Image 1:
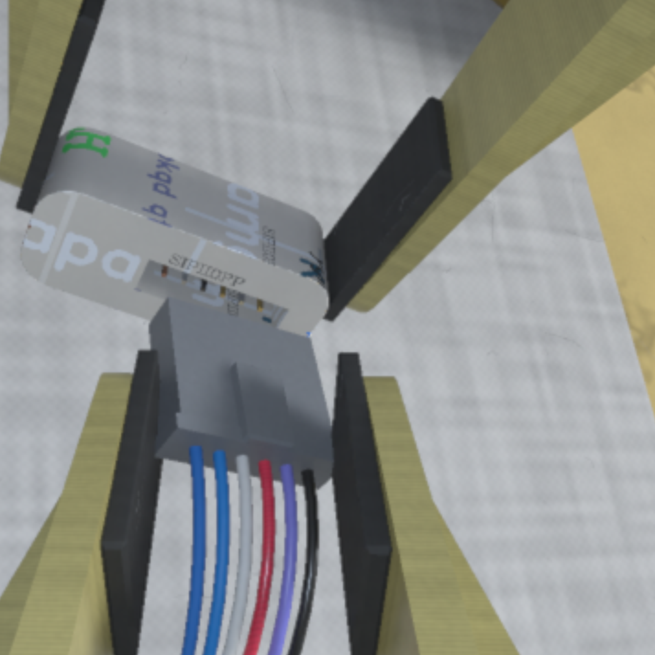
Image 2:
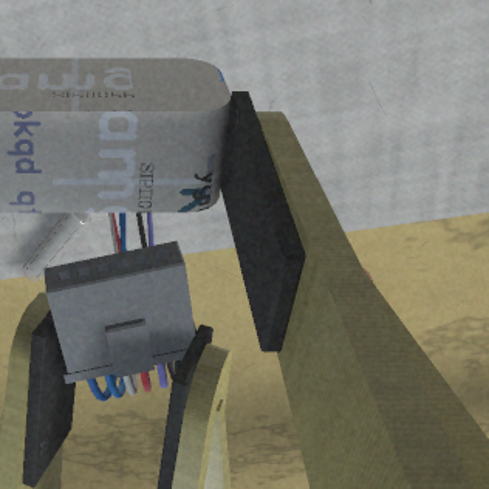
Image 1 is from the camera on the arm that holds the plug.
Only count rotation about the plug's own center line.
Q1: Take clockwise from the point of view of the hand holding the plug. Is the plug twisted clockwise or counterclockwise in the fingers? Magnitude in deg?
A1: 30° clockwise
